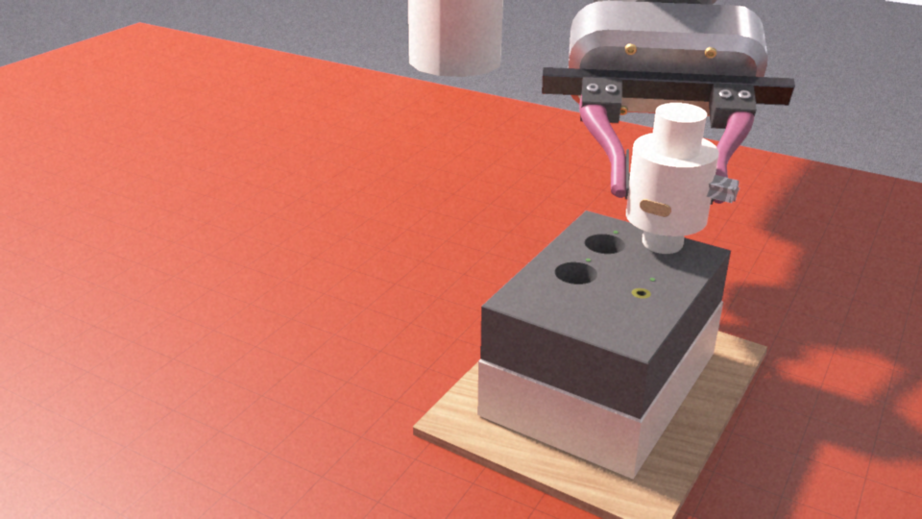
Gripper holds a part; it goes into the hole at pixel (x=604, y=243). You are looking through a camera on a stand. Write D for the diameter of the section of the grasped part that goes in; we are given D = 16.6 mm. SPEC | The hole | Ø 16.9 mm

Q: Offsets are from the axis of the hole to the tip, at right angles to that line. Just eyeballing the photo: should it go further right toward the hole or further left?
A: It should go further left.

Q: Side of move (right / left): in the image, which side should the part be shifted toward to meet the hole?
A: Left

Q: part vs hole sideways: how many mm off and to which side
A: 23.4 mm, right
